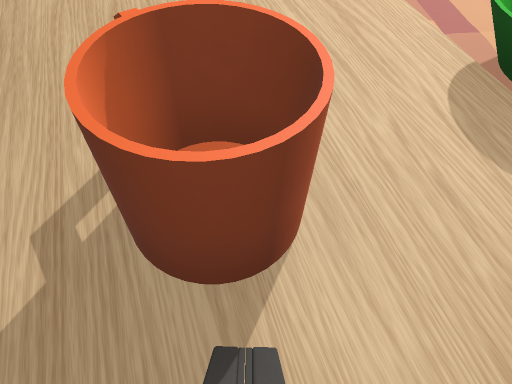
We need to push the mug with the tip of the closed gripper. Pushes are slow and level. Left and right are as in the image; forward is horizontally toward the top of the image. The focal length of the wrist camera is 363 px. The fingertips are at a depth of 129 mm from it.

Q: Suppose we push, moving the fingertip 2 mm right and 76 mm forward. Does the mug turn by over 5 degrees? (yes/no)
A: yes

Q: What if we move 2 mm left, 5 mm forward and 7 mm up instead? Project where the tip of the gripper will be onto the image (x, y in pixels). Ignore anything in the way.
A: (238, 339)

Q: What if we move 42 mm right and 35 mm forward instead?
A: (348, 271)

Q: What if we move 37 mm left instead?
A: (139, 360)

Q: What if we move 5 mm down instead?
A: (245, 363)

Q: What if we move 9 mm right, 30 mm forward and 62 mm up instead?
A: (280, 187)

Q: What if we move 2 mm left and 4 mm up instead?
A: (240, 358)
